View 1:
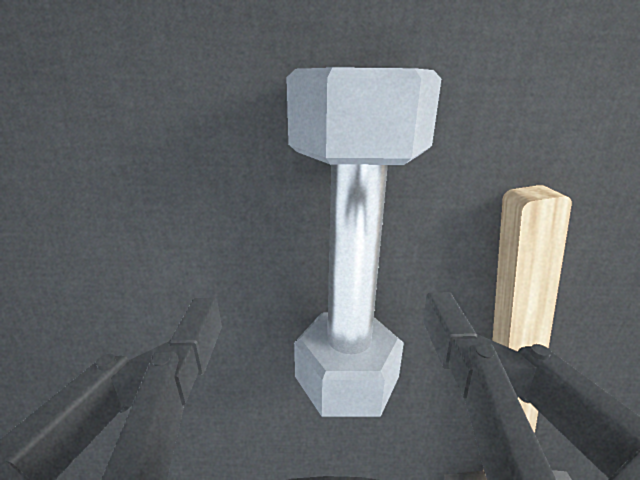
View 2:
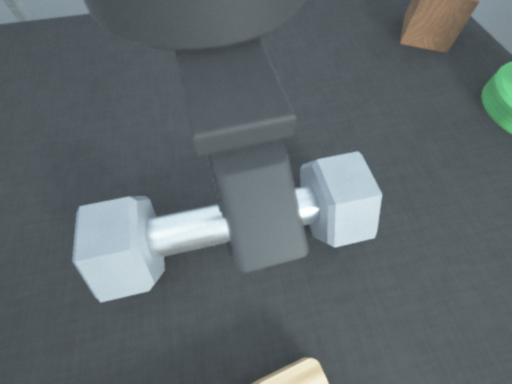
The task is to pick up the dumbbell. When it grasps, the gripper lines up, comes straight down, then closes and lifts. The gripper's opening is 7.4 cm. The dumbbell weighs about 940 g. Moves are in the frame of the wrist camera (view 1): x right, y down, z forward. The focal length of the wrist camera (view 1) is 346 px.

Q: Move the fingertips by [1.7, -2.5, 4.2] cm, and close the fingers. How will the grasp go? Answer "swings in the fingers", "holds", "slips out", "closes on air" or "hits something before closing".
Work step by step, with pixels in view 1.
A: Open fingertips: [279, 241] and [432, 238]
Their height above the table: 2.3 cm
Way in: clear.
The fingers overlap it by 1.5 cm from their tips.
Width at the pads: 2.4 cm
Once gripped, the pads press on it head-on.
Weight: about 940 g
Center of mass: [353, 257], 0.8 cm horizontally from the middle of where it's gripped
The pads can hold that.
Answer: holds
